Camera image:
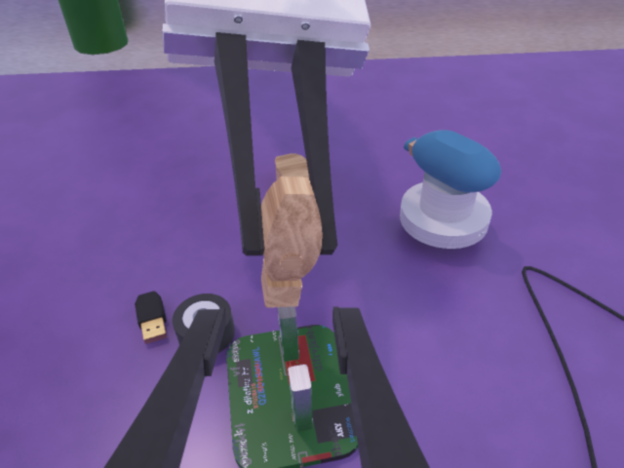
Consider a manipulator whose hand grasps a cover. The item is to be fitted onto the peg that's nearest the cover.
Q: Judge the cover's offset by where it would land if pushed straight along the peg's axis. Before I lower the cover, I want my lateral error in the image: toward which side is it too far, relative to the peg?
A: The left.

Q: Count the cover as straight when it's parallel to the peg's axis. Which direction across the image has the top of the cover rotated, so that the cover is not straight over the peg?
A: Right
